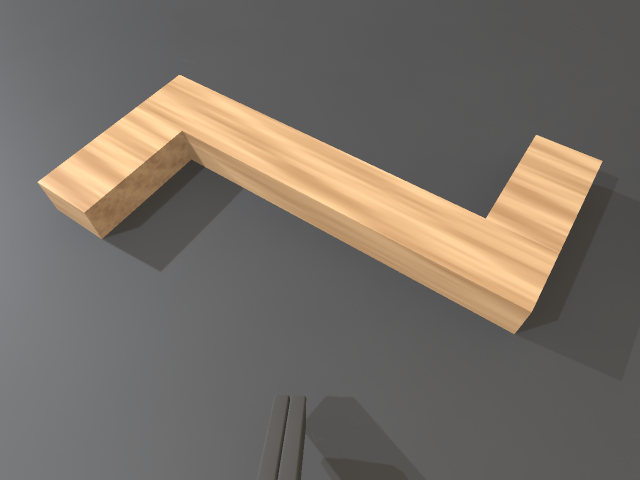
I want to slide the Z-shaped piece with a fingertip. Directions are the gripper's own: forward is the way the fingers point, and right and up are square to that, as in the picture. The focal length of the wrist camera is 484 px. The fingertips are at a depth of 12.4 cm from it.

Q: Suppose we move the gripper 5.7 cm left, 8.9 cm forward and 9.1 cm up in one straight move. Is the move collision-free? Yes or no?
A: Yes

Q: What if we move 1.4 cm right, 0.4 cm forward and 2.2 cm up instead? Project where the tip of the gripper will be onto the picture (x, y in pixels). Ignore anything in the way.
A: (346, 328)
